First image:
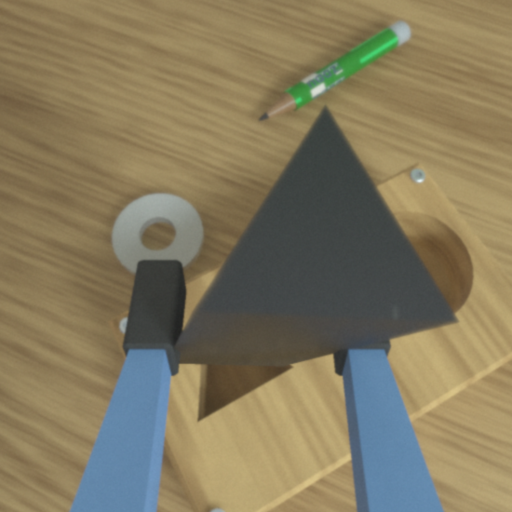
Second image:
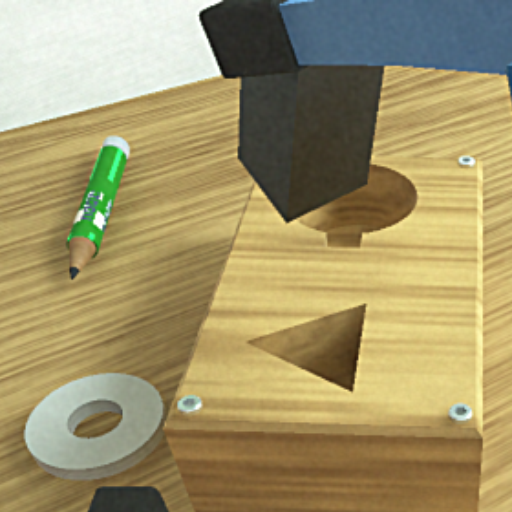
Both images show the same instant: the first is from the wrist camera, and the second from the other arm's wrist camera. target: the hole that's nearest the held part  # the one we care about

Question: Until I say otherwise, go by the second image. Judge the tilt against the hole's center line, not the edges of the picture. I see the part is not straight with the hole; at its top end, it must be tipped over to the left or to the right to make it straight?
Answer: It must be tipped to the left.

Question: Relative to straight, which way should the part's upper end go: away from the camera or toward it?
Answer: Its upper end should go toward the camera.

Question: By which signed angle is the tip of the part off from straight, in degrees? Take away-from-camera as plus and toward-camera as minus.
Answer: -4°

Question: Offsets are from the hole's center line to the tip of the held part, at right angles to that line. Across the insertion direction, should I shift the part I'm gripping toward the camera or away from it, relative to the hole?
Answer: I should shift it toward the camera.

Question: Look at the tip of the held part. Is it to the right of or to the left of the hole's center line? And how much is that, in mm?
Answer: 0.3 mm left

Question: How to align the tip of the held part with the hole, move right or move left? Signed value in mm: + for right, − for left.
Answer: 0.3

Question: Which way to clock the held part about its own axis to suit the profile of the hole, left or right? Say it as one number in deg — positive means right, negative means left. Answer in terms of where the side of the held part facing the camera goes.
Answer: 29

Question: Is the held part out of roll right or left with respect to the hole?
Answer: left

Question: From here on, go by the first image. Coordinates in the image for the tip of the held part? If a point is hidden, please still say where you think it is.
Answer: (226, 330)

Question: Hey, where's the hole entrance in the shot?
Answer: (231, 365)

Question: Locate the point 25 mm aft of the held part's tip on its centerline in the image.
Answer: (243, 315)

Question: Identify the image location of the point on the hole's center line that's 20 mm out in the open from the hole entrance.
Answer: (228, 353)

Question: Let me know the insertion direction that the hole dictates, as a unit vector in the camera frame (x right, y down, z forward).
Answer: [0.00, 0.41, 0.91]

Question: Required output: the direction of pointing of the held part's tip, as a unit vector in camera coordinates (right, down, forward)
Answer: [-0.19, 0.30, 0.94]

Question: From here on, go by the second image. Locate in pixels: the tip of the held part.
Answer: (298, 187)

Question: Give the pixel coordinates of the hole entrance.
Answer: (321, 344)

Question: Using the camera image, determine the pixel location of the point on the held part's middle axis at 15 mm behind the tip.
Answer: (304, 118)

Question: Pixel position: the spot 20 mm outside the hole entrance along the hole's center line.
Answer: (312, 280)

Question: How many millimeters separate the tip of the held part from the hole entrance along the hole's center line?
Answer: 43.8 mm

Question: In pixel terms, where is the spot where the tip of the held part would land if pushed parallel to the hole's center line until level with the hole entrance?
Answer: (320, 341)

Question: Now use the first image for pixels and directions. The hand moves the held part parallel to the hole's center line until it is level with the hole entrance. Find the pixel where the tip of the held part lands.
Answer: (233, 363)

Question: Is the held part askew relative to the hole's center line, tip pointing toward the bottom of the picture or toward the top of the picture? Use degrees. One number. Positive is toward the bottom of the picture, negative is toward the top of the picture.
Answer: -7

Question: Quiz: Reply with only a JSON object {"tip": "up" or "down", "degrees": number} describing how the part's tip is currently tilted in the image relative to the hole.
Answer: {"tip": "up", "degrees": 7}

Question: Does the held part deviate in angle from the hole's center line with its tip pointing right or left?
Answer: left
